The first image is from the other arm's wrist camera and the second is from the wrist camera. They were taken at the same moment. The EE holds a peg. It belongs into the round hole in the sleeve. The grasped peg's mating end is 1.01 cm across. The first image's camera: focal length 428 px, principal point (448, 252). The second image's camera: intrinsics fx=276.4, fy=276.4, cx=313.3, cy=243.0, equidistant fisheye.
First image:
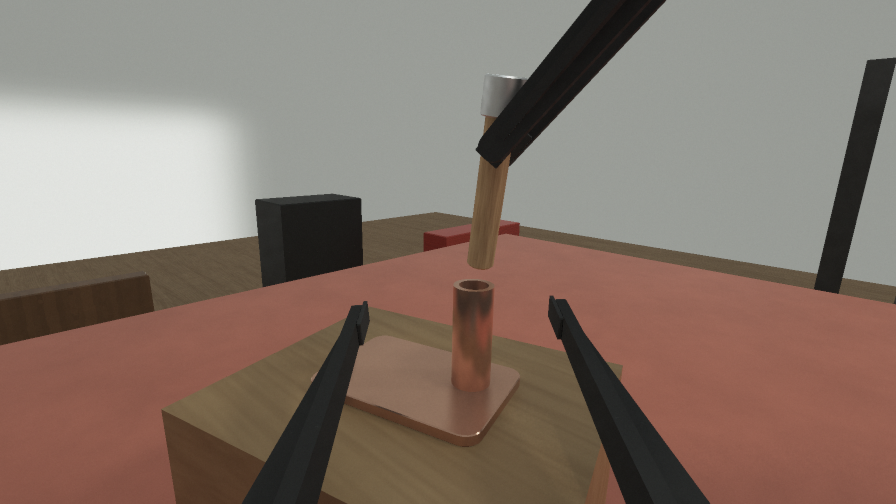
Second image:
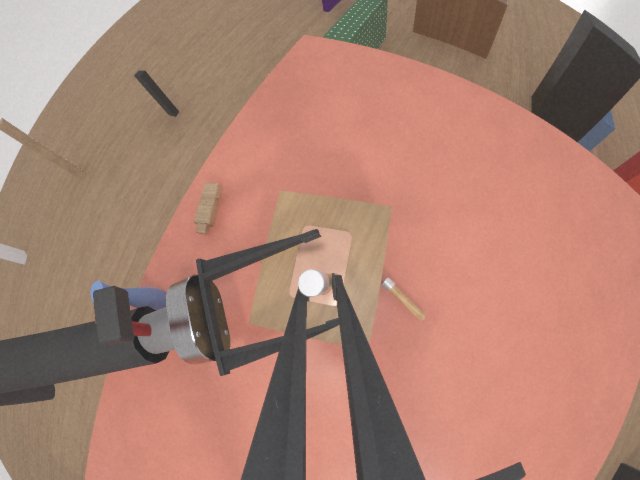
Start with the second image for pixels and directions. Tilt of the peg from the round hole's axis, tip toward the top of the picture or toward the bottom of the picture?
up
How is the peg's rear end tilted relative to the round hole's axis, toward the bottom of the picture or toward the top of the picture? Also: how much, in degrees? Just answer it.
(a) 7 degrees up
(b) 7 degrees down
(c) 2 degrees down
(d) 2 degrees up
b
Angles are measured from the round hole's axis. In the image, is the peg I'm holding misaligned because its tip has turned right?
Yes
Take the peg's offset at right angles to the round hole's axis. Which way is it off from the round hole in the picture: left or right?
Right
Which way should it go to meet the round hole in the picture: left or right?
Left
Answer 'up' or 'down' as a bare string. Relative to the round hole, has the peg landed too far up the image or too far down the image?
up
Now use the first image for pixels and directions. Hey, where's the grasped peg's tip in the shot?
(479, 264)
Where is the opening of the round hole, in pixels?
(473, 284)
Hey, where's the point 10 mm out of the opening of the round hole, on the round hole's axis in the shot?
(474, 257)
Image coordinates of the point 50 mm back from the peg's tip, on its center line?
(499, 129)
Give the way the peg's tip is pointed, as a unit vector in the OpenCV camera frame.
[-0.10, 0.91, 0.40]
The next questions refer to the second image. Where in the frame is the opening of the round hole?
(318, 282)
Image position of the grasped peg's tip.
(336, 280)
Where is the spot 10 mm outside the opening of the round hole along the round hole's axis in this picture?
(316, 281)
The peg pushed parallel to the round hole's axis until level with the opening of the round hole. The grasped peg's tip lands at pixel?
(336, 281)
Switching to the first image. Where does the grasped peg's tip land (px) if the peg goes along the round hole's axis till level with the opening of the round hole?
(479, 273)
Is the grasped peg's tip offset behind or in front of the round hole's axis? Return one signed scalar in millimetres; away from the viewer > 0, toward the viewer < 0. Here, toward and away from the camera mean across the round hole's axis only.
14
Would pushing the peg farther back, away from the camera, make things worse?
Yes
